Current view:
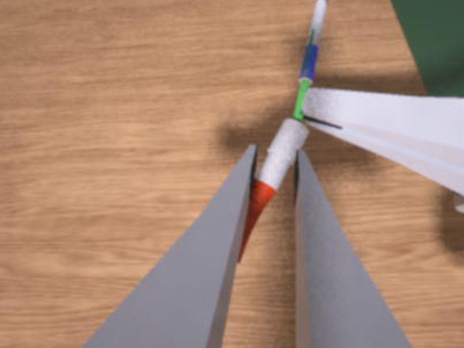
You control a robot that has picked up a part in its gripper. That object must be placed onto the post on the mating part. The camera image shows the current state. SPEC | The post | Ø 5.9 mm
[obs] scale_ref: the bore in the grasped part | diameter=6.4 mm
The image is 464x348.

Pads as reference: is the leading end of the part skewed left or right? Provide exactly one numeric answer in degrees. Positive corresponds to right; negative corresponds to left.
22
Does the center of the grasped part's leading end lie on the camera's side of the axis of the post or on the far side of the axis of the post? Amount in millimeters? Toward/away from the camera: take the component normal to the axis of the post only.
2 mm to the camera's side
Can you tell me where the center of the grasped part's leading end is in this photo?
[296, 126]
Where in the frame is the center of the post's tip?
[297, 120]
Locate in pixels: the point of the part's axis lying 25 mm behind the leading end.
[277, 162]
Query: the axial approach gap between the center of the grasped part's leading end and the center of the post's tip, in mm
5
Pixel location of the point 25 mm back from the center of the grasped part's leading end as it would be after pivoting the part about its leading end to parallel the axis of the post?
[288, 166]
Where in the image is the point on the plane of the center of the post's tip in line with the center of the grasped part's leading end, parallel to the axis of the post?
[297, 119]
